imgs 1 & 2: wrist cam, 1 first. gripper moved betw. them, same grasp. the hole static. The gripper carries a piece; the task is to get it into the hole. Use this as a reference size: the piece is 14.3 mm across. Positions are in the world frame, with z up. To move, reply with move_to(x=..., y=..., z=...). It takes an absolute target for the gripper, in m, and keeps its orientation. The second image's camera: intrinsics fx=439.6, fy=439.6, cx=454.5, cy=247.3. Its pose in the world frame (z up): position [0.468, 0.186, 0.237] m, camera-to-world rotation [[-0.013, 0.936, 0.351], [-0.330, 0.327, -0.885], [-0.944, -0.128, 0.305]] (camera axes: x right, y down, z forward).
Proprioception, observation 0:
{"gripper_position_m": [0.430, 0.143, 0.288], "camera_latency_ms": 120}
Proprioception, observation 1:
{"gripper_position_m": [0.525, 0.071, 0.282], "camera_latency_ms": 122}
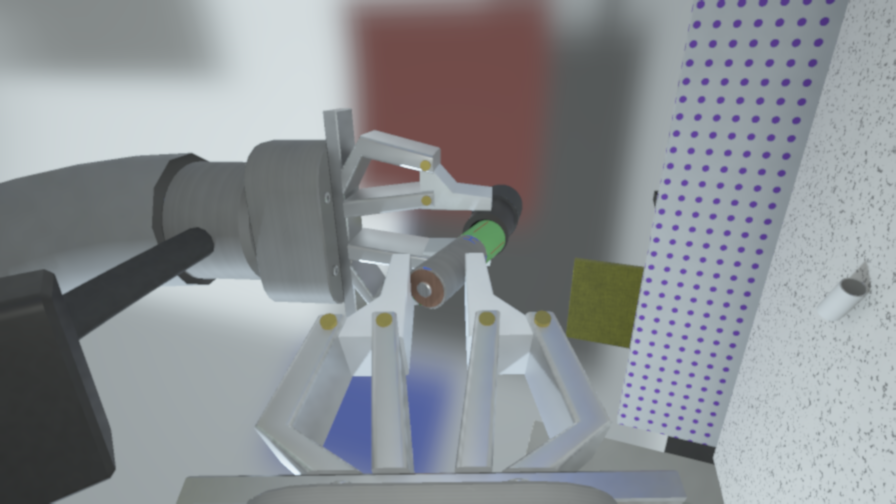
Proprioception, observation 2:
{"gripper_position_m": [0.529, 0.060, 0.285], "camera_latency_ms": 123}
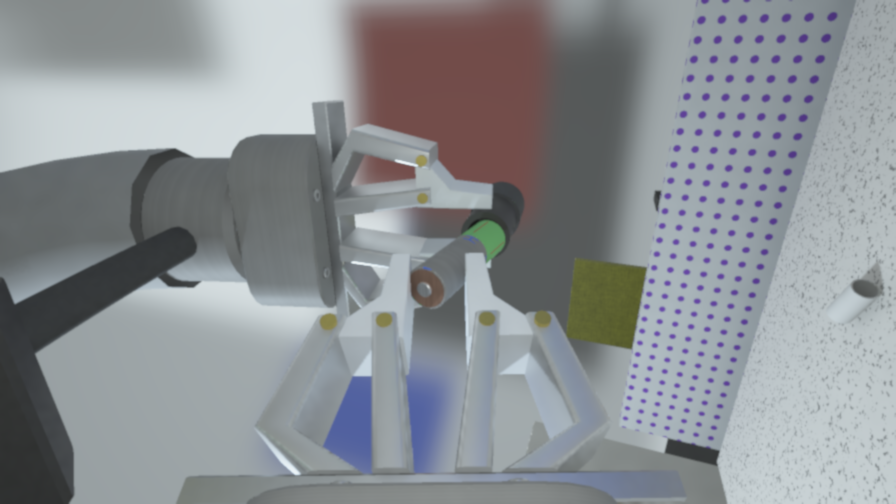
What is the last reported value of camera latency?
123 ms

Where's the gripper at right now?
[0.529, 0.060, 0.285]

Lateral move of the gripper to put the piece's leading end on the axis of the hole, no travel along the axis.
move_to(x=0.529, y=0.060, z=0.287)
